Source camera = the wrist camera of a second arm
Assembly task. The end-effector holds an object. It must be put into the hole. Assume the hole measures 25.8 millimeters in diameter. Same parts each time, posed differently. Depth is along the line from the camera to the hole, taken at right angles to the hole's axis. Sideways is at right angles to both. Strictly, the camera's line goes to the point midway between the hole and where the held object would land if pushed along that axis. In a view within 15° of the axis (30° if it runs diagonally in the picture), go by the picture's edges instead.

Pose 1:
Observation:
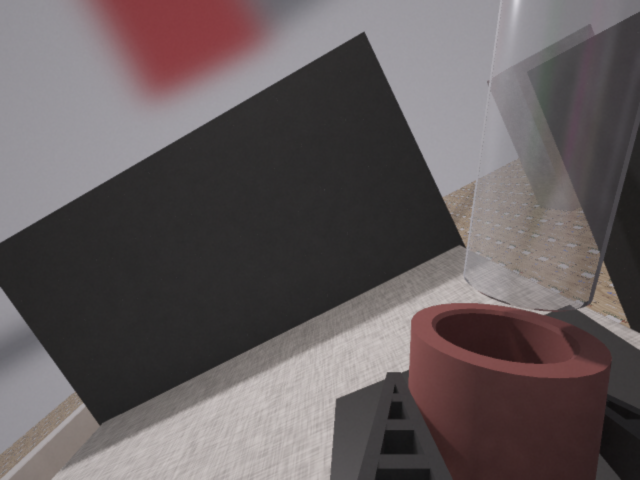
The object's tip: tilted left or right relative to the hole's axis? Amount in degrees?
4° left

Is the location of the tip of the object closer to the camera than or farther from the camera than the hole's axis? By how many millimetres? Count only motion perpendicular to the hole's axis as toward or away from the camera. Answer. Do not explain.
7.0 mm farther

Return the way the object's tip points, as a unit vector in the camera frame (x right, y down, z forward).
[0.00, 0.96, 0.29]

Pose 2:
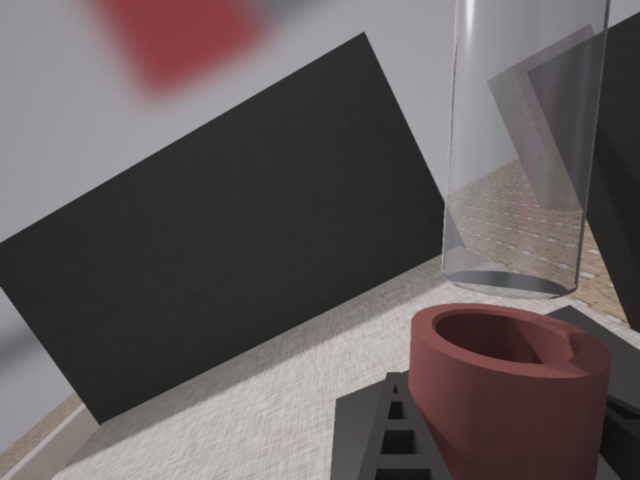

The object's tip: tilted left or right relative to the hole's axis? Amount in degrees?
0°

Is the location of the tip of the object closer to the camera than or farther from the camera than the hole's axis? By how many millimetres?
0.0 mm

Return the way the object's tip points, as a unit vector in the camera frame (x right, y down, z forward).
[0.00, 0.99, 0.15]

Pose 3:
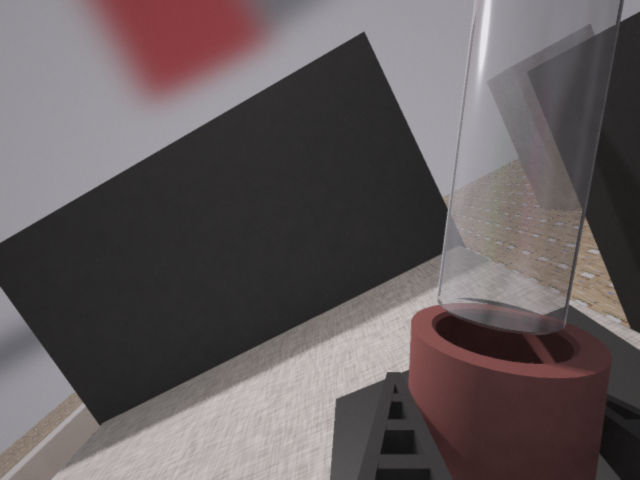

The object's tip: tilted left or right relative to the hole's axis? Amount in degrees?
3° left

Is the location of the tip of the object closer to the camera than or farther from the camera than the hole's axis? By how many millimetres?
1.6 mm farther

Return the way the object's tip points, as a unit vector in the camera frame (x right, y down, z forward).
[-0.08, 0.99, 0.13]

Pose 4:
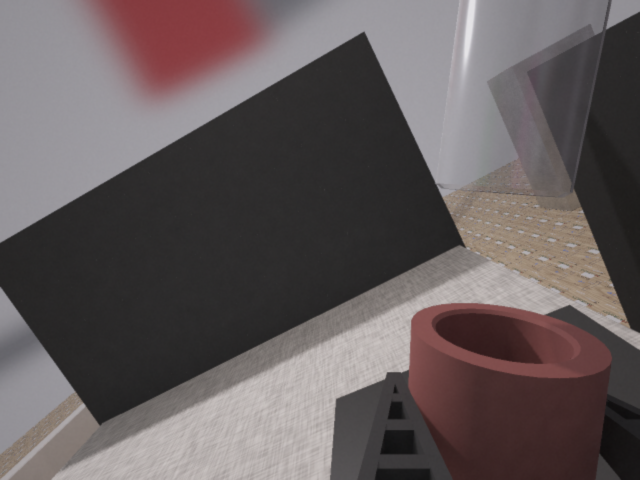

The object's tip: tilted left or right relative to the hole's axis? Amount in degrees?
5° left

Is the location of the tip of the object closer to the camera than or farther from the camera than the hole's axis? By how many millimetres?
0.3 mm farther

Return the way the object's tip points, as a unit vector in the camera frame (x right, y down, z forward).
[-0.07, 0.98, 0.18]

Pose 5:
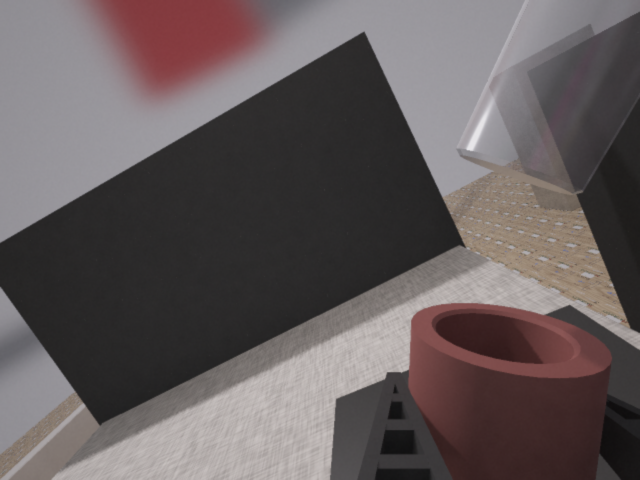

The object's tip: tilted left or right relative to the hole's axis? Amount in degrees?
22° left

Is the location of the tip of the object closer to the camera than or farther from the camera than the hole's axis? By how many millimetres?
2.2 mm farther

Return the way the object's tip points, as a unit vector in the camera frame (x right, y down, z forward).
[-0.34, 0.90, 0.29]

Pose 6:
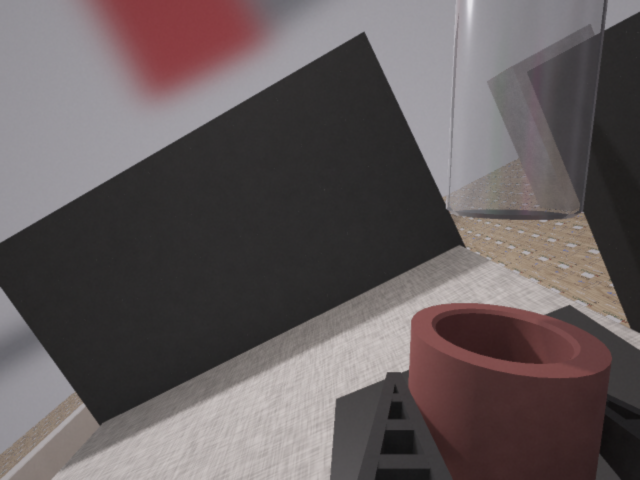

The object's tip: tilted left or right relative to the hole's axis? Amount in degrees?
0°

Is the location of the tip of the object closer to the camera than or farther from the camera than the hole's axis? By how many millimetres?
2.4 mm farther

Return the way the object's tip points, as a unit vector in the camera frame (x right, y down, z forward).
[0.02, 0.98, 0.17]

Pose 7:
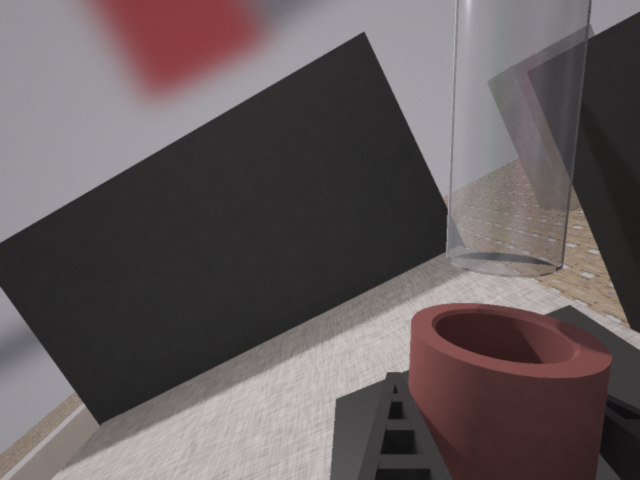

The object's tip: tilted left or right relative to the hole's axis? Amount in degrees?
0°

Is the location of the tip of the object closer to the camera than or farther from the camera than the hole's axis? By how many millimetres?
12.5 mm farther

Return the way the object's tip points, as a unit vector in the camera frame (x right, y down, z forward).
[0.04, 0.98, 0.20]
